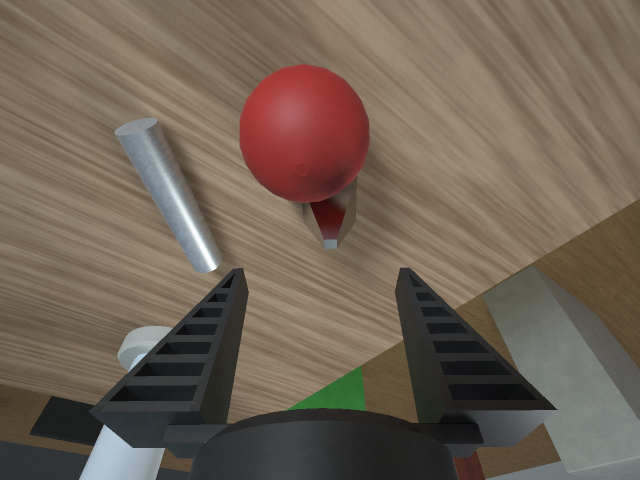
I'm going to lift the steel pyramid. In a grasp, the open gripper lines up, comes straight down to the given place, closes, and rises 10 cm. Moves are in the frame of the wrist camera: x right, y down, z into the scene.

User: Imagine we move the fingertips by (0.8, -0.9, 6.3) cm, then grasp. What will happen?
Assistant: The fingers miss it, and close on air.
